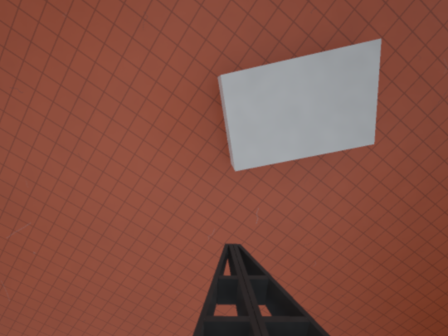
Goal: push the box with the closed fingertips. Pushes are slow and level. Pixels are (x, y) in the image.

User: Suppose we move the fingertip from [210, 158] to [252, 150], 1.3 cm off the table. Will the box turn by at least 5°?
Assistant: Yes.
